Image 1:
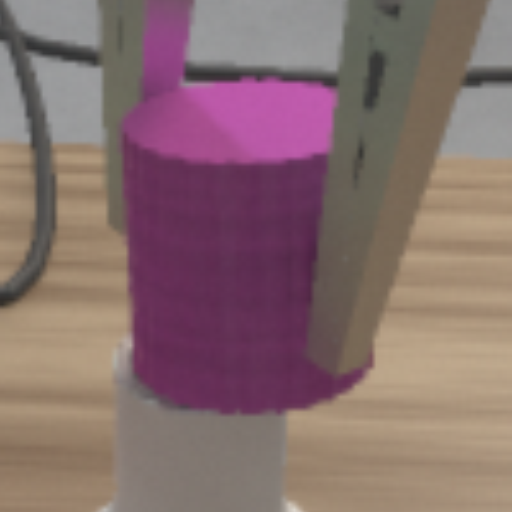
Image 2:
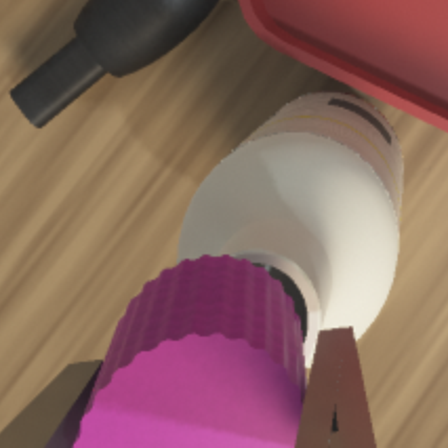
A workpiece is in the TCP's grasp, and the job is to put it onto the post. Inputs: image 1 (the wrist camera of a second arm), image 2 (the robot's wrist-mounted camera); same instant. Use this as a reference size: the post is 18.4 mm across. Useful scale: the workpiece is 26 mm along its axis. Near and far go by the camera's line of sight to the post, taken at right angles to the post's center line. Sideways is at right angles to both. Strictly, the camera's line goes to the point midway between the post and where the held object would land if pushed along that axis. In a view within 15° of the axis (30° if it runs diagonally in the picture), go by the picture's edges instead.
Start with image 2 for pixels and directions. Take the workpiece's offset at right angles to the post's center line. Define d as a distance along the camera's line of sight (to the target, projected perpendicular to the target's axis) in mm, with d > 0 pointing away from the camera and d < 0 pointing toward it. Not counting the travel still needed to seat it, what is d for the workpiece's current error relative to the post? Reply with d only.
5
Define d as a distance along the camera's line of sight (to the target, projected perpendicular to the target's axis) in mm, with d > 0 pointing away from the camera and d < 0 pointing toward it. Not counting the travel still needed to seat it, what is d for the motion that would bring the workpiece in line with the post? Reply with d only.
-5
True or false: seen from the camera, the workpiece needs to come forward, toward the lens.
True
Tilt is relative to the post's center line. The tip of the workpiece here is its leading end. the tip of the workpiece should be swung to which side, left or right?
right
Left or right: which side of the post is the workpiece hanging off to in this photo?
left
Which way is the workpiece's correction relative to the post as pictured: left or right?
Right
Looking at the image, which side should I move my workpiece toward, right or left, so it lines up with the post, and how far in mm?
Right, 3 mm
